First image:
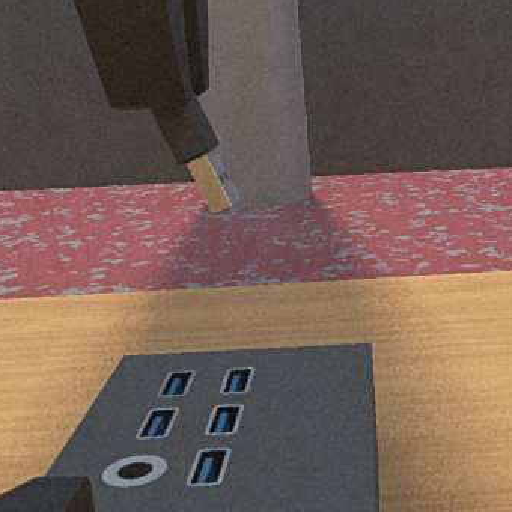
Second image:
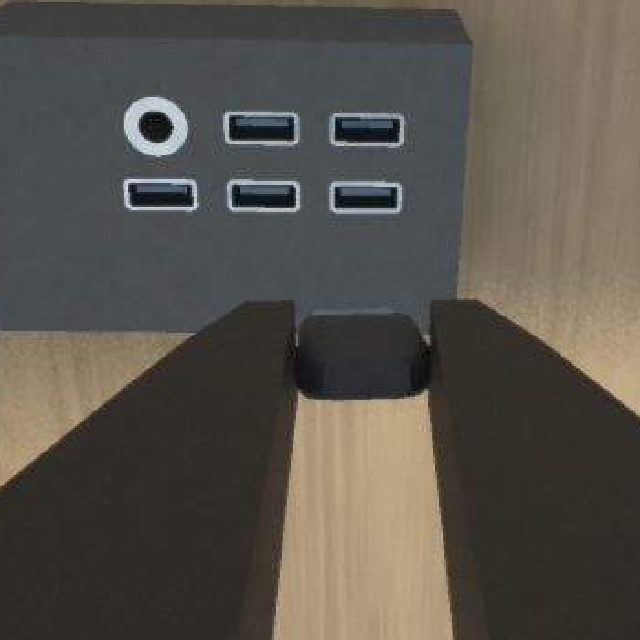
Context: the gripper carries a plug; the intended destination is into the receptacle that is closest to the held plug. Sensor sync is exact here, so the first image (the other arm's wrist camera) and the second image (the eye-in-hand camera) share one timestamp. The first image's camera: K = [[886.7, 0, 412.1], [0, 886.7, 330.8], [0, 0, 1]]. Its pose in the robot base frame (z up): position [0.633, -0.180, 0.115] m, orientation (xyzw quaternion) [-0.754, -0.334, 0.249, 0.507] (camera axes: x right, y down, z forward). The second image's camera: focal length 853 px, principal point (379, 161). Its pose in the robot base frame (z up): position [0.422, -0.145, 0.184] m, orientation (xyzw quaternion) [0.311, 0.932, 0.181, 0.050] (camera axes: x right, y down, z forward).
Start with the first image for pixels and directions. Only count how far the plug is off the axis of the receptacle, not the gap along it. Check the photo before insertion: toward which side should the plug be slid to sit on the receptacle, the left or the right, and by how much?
The left, 2.1 mm
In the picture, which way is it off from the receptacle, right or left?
right
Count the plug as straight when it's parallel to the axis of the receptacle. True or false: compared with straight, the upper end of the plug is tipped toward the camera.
False
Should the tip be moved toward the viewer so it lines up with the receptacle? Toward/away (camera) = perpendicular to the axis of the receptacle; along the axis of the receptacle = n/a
no
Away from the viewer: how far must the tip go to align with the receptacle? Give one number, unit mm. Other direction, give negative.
2.4
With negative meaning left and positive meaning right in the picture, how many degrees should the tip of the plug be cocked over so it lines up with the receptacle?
-21°
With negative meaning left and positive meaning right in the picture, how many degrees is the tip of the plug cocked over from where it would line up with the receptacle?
21°
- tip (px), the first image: (227, 206)
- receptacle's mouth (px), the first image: (237, 380)
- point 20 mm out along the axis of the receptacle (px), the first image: (228, 298)
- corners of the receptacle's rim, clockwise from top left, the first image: (230, 370), (251, 369), (245, 391), (222, 392)
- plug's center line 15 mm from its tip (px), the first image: (193, 141)
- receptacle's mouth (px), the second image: (365, 197)
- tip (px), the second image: (353, 323)
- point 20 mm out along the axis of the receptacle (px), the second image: (366, 244)
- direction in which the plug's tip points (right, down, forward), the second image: [-0.07, 0.00, 1.00]
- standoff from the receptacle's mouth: 41.4 mm
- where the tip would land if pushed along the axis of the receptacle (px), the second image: (355, 209)
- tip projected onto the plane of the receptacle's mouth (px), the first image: (247, 383)
